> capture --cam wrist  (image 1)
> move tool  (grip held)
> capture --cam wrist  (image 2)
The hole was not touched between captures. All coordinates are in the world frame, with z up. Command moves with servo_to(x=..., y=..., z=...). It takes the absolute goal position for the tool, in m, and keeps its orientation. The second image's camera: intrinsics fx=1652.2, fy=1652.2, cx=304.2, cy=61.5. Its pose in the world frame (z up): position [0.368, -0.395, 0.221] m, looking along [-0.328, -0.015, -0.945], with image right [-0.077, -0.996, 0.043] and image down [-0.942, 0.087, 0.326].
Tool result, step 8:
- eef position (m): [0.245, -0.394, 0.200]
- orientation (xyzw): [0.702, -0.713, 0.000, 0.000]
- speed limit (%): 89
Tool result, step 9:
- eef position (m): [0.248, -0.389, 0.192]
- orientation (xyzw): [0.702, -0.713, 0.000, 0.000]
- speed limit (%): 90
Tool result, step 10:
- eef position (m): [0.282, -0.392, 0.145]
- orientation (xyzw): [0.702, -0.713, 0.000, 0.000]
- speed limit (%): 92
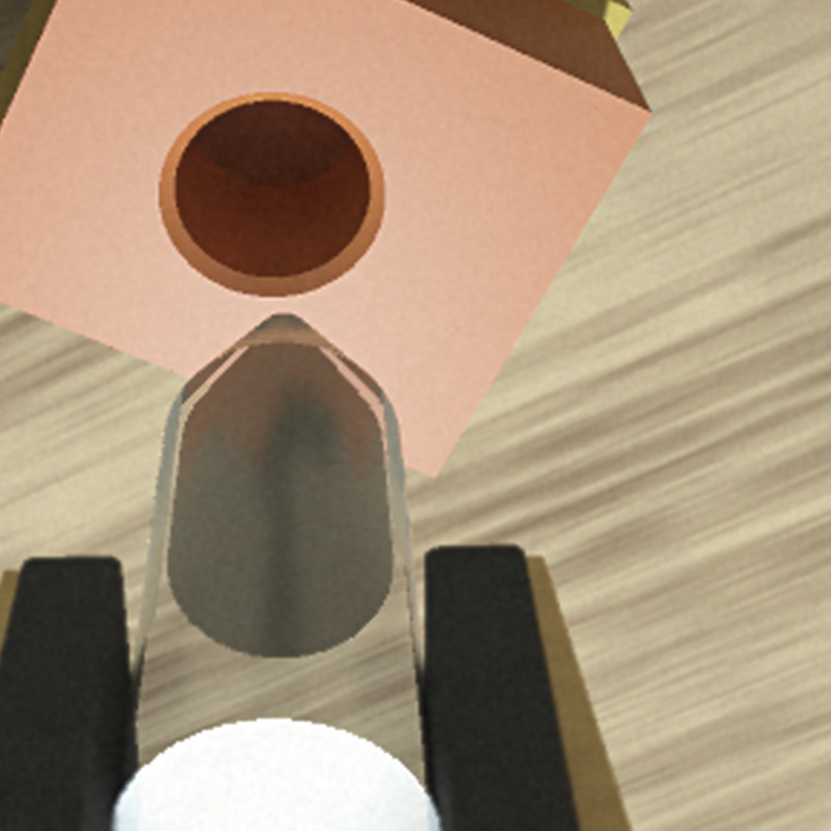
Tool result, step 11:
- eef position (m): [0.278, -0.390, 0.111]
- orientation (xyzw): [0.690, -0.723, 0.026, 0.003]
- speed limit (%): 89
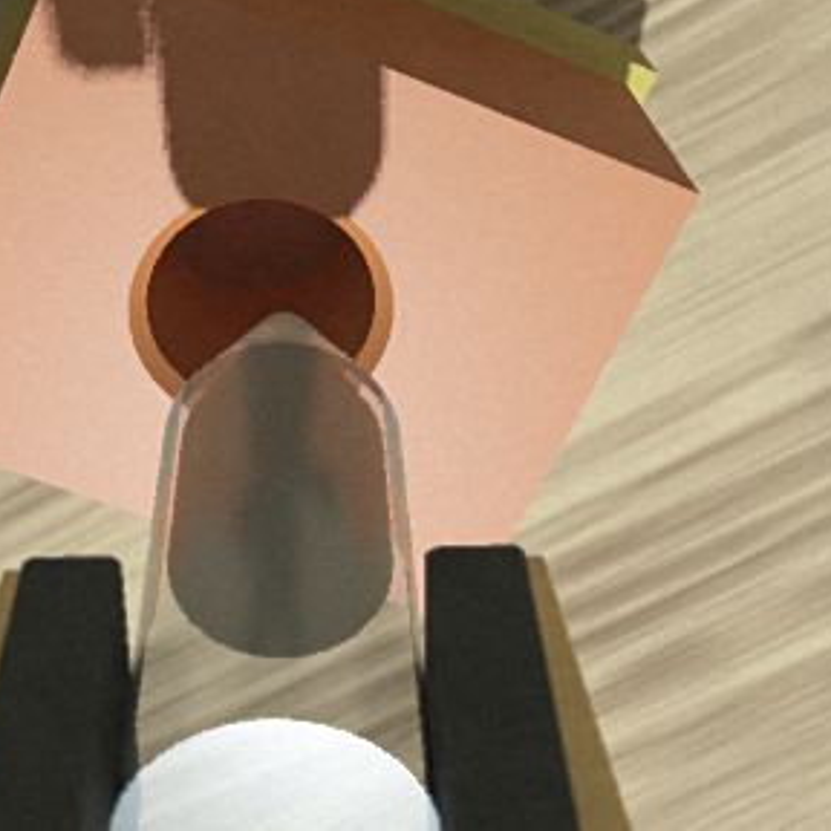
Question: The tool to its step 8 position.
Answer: servo_to(x=0.245, y=-0.394, z=0.200)
